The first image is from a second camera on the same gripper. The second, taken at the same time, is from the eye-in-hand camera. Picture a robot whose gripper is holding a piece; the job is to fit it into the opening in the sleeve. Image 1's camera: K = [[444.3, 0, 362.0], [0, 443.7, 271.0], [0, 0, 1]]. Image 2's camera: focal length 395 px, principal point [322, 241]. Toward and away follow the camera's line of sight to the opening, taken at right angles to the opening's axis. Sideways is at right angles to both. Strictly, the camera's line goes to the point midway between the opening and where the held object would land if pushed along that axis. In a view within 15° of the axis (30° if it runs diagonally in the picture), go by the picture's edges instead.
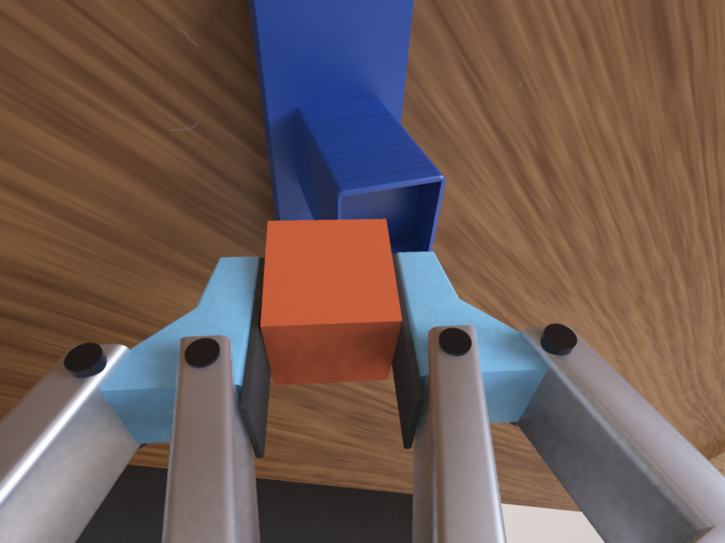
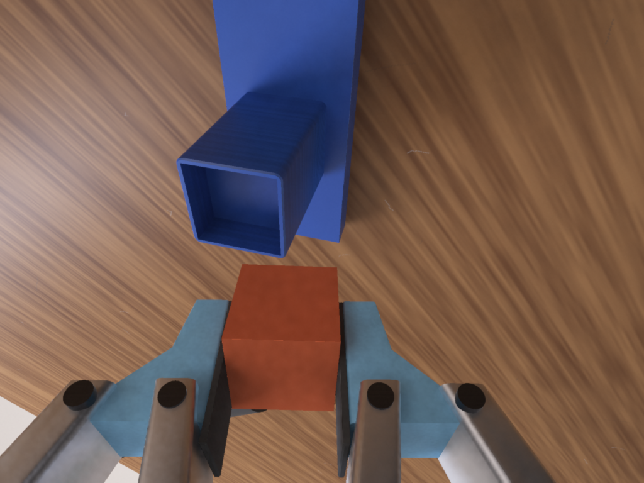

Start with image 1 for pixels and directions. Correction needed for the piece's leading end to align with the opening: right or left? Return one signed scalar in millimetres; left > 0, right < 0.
-15

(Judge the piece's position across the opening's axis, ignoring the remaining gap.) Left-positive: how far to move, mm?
-15 mm

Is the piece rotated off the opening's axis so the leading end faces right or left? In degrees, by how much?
15° right

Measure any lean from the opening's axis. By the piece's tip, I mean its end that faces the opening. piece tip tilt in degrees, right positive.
15

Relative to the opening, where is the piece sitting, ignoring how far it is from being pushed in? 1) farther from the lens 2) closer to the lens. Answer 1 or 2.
2

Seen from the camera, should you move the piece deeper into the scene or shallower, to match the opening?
Deeper

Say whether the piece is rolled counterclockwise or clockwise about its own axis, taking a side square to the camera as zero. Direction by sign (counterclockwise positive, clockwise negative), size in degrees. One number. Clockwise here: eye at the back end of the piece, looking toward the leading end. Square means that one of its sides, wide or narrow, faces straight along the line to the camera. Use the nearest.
-1

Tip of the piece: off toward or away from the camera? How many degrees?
Toward, 2°

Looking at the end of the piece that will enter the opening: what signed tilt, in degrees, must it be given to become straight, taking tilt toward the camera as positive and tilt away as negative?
-2°
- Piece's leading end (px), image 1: [327, 257]
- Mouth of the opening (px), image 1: [389, 230]
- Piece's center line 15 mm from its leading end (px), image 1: [330, 322]
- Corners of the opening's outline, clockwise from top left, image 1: [341, 197], [441, 180], [427, 257], [341, 275]
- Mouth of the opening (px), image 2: [233, 212]
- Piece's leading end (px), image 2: [289, 300]
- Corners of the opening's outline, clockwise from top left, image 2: [180, 163], [277, 179], [281, 255], [198, 239]
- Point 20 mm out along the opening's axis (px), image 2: [197, 265]
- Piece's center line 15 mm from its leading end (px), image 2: [284, 350]
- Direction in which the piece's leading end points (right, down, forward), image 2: [0.00, -0.56, 0.83]
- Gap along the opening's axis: 16 mm
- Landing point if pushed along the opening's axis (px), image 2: [307, 255]
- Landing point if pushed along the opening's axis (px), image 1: [308, 210]
